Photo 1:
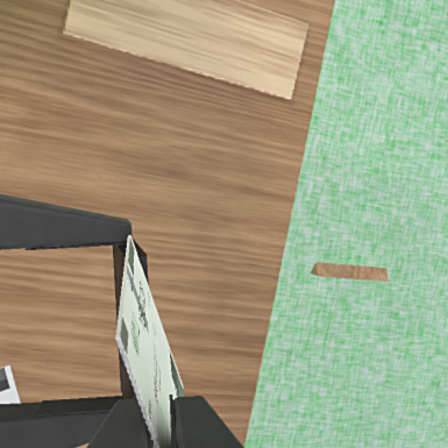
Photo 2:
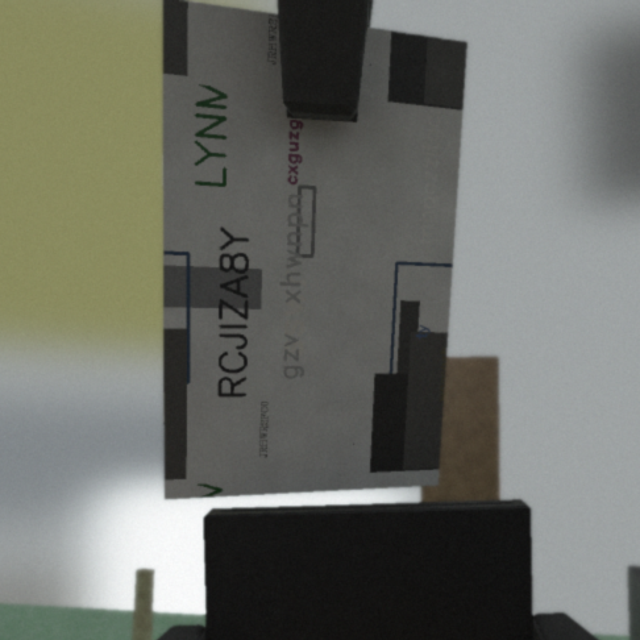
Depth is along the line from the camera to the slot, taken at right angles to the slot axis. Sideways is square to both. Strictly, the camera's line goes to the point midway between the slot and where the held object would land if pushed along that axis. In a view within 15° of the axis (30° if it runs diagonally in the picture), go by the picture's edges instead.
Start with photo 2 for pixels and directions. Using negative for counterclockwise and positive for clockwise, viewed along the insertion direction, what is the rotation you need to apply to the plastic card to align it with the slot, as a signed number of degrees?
+16°
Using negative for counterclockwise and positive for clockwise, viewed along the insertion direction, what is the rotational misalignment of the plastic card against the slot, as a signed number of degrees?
-16°
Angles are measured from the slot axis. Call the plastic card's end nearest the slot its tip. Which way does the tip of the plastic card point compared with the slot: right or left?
Left
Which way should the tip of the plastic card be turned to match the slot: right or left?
Right
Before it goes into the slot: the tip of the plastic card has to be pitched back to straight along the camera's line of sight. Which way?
Toward the lens
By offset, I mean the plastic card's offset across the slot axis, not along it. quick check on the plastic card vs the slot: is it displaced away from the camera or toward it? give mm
away from the camera, 5.7 mm
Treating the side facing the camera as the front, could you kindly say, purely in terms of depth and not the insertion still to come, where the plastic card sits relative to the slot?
Behind it
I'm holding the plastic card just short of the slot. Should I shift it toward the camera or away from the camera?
I should shift it toward the camera.
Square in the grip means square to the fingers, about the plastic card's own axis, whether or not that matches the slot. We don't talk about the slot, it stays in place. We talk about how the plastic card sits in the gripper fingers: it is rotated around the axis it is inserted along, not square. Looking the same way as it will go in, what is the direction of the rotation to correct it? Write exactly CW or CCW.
CW
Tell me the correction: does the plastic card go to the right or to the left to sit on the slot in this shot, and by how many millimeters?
To the right, 11.3 millimeters
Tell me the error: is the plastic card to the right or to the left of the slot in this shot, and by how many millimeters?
To the left, 11.3 millimeters
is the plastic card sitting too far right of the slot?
no
